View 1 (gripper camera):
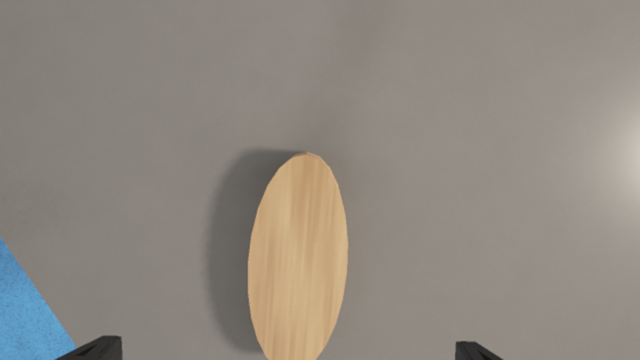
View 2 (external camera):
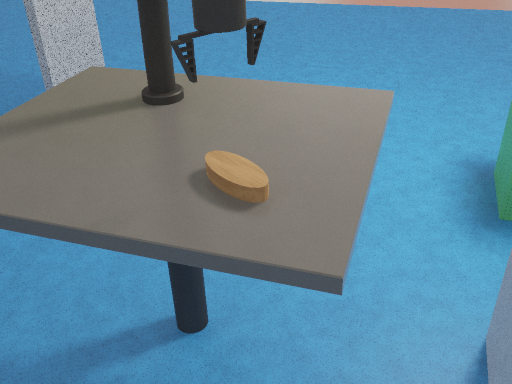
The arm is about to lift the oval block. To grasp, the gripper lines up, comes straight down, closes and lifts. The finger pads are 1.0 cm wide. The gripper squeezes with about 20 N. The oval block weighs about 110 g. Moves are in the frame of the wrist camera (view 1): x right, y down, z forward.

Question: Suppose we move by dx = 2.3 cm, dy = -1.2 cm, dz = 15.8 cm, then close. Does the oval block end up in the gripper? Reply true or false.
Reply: false

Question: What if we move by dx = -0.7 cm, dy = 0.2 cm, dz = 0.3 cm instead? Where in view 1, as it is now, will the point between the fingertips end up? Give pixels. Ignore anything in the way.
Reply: [264, 356]

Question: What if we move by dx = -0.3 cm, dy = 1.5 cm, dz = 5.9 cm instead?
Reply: [291, 334]
